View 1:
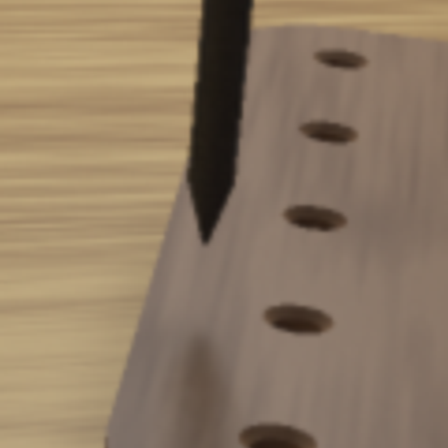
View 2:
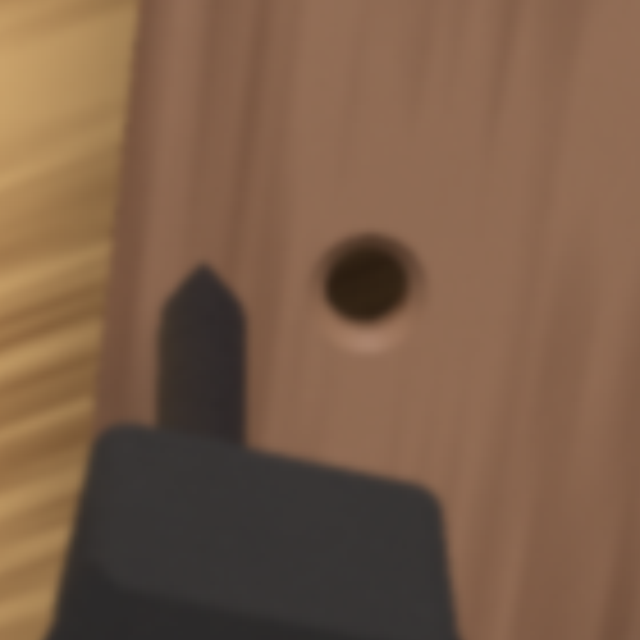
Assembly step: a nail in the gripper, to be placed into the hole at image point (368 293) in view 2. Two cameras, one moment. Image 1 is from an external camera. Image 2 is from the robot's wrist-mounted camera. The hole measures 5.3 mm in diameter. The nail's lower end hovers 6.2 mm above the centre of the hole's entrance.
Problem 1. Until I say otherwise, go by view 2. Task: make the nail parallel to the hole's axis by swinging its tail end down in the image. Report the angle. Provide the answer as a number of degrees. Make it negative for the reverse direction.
-10
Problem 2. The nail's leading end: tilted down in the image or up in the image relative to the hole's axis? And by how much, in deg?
Up, 10°
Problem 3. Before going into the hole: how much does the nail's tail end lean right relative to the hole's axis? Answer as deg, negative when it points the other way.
-1
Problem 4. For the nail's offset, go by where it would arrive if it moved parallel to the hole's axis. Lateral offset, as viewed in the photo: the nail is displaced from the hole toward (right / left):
Left
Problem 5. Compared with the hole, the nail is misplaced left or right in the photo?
Left
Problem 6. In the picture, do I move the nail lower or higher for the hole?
Move it lower in the picture.
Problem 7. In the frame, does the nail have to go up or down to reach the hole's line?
It has to go down in the frame.
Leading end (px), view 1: (205, 242)
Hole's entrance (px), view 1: (298, 319)
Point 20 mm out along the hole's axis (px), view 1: (322, 134)
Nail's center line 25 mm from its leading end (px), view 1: (226, 21)
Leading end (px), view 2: (203, 267)
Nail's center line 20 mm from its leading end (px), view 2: (200, 421)
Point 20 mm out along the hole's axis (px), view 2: (393, 384)
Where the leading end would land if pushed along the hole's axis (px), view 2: (201, 243)
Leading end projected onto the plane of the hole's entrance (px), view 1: (199, 298)
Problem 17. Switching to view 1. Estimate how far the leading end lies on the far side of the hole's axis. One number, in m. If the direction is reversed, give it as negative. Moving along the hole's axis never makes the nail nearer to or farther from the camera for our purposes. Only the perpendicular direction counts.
0.0022
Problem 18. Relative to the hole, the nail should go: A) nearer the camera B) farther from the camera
A
